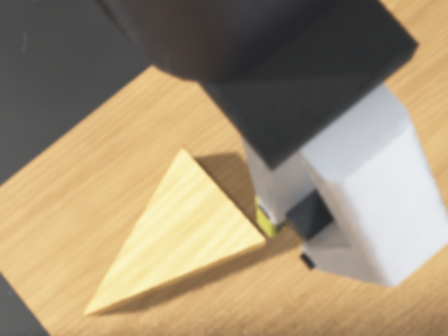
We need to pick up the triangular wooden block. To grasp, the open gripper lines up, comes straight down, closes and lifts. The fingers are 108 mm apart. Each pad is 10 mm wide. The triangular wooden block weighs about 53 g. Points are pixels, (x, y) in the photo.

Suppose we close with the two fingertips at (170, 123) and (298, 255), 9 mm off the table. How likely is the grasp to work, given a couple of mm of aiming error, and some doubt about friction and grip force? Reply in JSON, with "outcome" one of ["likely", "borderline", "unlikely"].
{"outcome": "borderline"}
